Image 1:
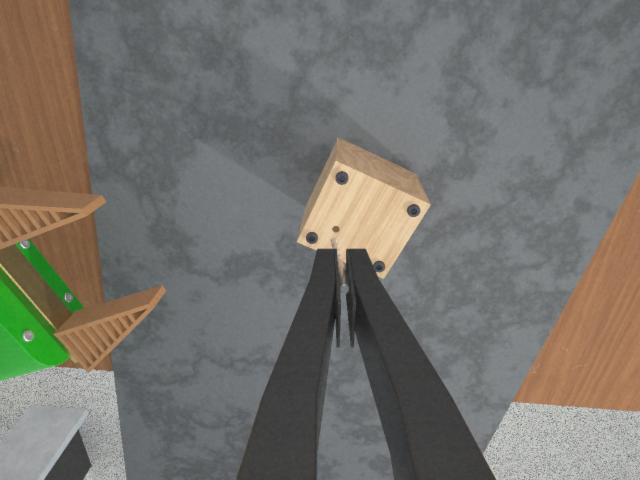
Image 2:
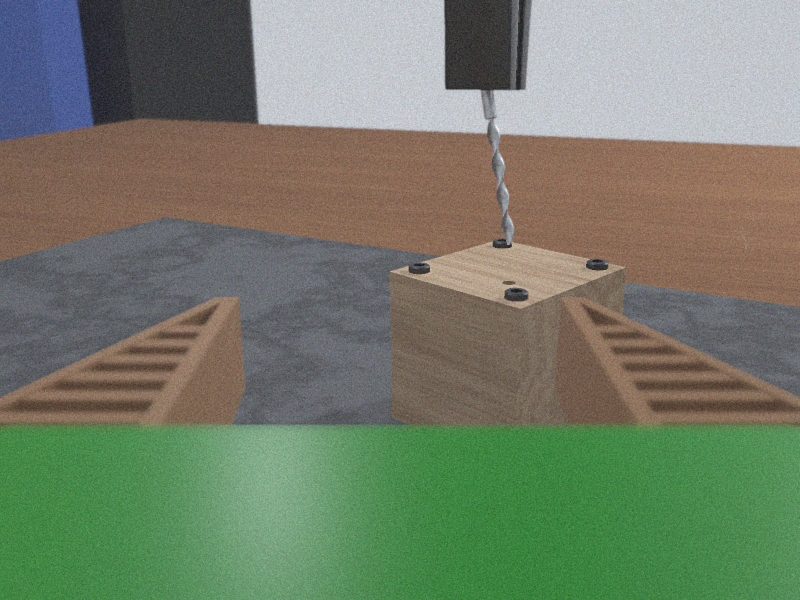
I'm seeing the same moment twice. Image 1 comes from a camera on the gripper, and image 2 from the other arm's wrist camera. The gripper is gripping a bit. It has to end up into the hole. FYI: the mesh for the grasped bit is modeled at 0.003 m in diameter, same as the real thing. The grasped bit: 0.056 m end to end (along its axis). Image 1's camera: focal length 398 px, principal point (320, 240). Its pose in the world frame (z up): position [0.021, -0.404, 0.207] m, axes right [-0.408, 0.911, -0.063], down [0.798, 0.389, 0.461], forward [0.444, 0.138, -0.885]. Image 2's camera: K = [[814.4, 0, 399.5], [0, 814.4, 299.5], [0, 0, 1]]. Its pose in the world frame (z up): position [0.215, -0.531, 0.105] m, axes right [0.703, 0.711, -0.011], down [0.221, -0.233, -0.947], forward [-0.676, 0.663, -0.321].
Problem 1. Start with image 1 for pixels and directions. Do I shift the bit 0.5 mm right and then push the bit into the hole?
No. Tilt the bit's tail end 4 deg left and 12 deg to the far side, pivoting on its leading end. Then make that move, and slide it straight in.
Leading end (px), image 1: (333, 239)
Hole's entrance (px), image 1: (335, 229)
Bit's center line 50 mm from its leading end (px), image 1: (343, 282)
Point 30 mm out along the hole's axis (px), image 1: (333, 262)
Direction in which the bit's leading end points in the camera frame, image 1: [-0.02, -0.27, 0.96]
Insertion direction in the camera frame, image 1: [0.06, -0.46, 0.89]
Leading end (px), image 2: (509, 243)
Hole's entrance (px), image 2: (508, 282)
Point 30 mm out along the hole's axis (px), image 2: (512, 163)
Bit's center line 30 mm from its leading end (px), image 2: (491, 121)
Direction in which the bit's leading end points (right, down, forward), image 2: [0.17, 0.97, 0.17]
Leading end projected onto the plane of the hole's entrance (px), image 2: (508, 283)
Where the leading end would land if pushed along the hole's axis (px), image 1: (334, 229)
